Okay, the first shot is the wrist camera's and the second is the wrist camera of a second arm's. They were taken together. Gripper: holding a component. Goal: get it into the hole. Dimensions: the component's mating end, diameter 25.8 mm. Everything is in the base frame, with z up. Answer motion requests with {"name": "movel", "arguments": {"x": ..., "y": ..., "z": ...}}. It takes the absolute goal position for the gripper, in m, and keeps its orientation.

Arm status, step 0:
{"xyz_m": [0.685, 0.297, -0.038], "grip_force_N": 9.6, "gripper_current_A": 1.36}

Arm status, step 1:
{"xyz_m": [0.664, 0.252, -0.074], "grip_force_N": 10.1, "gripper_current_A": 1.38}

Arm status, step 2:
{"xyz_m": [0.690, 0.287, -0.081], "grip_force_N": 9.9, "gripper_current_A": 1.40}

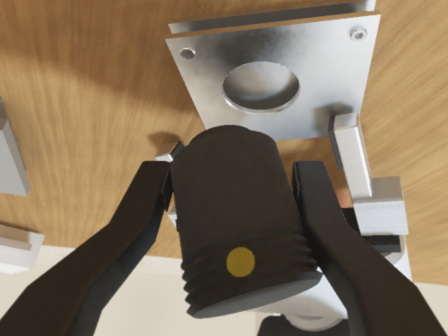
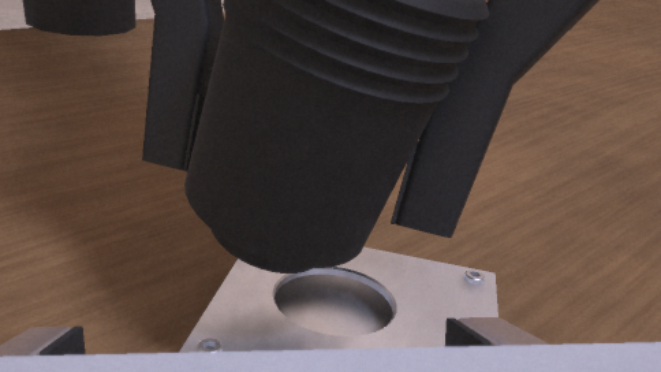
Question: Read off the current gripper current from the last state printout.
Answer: 1.40 A
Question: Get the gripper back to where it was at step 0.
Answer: {"name": "movel", "arguments": {"x": 0.685, "y": 0.297, "z": -0.038}}
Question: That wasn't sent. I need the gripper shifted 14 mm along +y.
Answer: {"name": "movel", "arguments": {"x": 0.690, "y": 0.301, "z": -0.081}}
